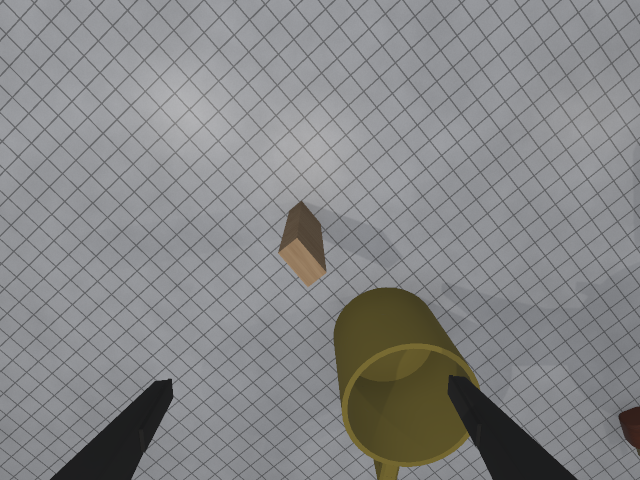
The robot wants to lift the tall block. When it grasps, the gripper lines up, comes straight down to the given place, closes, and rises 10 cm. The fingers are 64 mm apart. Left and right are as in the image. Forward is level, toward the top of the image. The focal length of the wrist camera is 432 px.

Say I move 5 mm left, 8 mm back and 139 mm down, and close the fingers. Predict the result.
It's held firmly, and lifts cleanly.
